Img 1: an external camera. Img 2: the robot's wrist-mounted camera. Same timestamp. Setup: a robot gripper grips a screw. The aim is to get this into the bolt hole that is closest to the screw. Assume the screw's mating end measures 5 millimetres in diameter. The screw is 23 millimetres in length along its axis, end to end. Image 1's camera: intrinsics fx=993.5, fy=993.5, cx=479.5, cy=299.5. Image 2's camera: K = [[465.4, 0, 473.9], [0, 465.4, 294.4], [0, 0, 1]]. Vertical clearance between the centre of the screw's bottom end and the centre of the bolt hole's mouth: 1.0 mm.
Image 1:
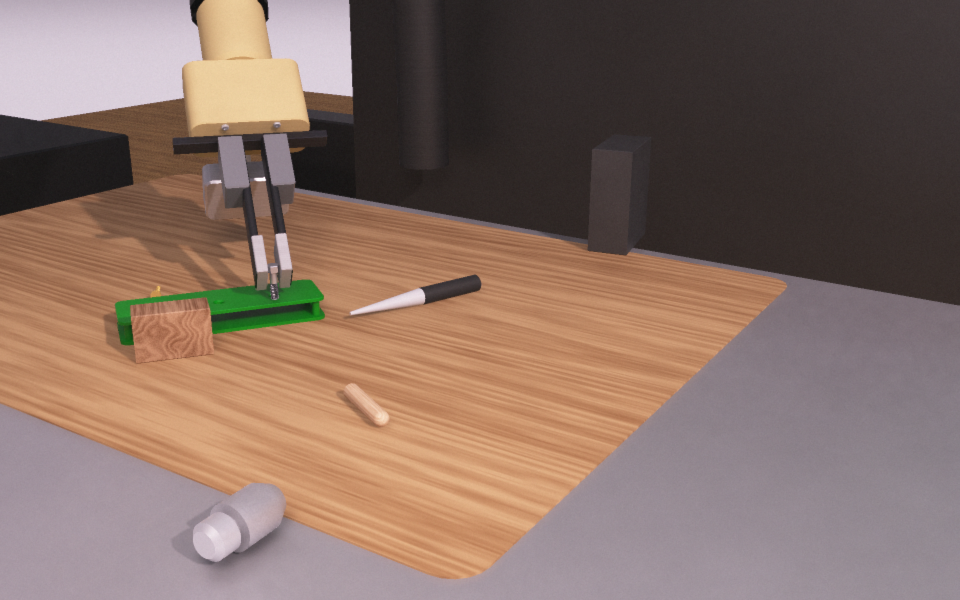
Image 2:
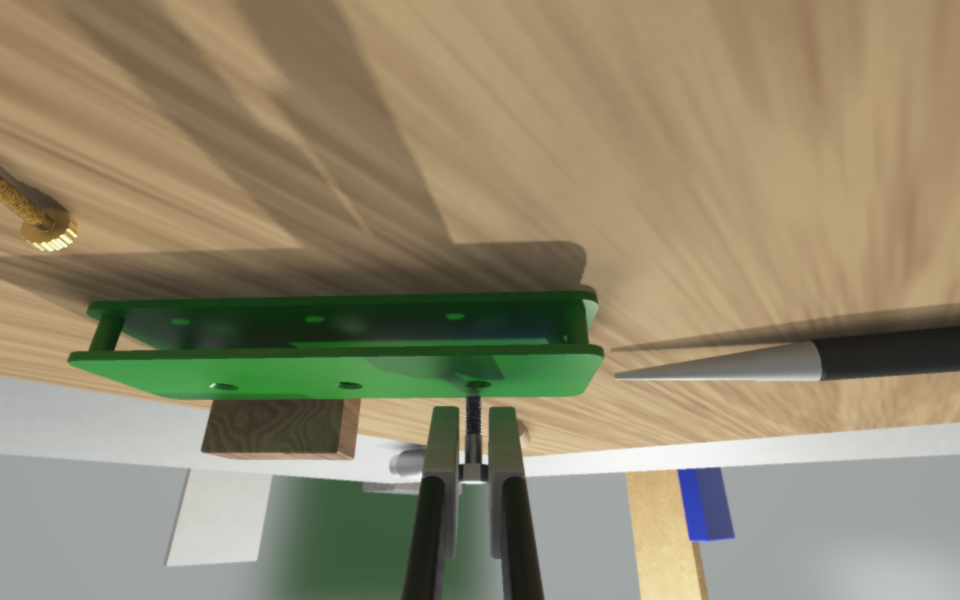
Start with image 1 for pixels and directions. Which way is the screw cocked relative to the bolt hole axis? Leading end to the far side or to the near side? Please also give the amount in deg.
0 degrees
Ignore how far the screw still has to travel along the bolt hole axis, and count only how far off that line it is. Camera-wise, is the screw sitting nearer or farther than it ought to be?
nearer
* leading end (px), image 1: [274, 298]
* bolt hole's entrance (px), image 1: [274, 295]
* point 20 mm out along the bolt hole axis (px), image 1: [272, 265]
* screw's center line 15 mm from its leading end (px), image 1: [273, 276]
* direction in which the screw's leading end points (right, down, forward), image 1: [-0.01, 0.94, 0.34]
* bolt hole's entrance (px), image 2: [477, 384]
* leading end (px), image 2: [473, 396]
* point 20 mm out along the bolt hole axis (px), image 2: [476, 463]
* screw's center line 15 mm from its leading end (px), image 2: [473, 451]
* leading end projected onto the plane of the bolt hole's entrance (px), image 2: [473, 392]
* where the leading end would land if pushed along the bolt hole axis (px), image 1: [275, 300]
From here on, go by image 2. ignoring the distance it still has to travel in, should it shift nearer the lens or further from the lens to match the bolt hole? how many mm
nearer the lens, 9 mm
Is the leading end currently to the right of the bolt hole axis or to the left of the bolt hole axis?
left
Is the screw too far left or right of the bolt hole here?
left
